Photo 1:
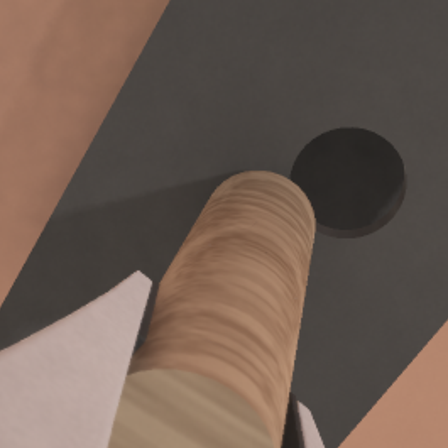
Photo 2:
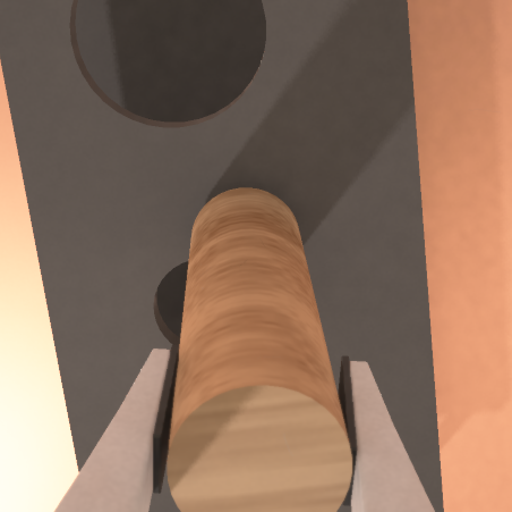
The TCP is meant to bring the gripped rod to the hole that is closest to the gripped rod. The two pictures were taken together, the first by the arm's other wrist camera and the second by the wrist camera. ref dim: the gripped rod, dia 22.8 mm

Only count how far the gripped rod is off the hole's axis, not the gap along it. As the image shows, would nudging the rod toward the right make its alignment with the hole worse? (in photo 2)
Yes
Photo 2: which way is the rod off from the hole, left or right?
right
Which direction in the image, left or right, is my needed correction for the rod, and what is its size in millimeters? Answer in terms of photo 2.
Left, 5.8 mm
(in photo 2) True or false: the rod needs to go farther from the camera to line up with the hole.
True
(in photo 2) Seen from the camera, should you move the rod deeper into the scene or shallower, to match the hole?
Deeper
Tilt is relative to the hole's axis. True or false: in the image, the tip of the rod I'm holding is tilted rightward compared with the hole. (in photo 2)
False
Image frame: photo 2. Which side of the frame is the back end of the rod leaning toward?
Right
